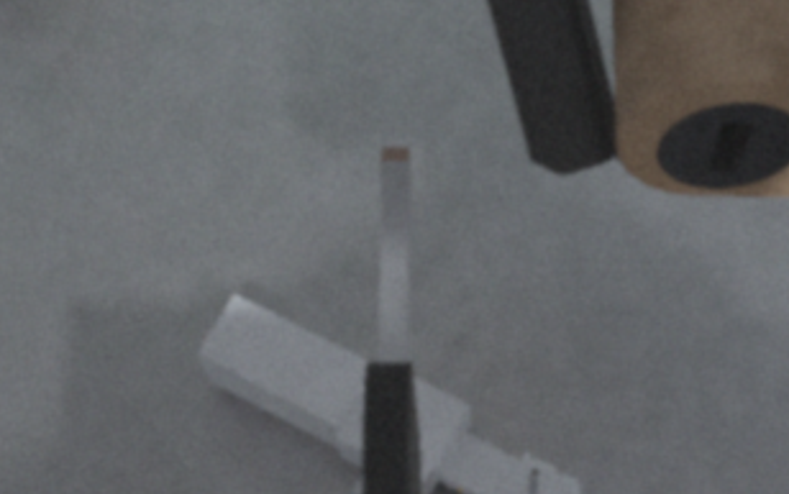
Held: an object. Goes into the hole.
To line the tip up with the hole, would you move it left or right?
right
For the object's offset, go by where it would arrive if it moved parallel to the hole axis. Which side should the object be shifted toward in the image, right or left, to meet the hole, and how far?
Right, 29.7 mm
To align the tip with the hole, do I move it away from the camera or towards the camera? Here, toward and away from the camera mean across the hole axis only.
away
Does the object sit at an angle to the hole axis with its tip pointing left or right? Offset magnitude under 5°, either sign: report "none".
none
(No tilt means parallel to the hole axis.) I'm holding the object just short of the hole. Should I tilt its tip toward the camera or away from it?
Away from the camera.
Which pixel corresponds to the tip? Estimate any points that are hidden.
[396, 153]
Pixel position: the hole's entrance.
[729, 147]
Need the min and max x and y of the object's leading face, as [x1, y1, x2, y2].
[382, 146, 411, 160]
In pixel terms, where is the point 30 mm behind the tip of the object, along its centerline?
[395, 469]
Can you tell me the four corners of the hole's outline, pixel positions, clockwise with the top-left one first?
[722, 122], [754, 122], [736, 171], [705, 171]
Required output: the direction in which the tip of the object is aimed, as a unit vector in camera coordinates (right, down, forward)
[0.00, -0.97, 0.26]
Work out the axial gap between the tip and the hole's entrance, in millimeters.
1.2 mm
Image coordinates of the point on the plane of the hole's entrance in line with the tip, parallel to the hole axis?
[397, 142]
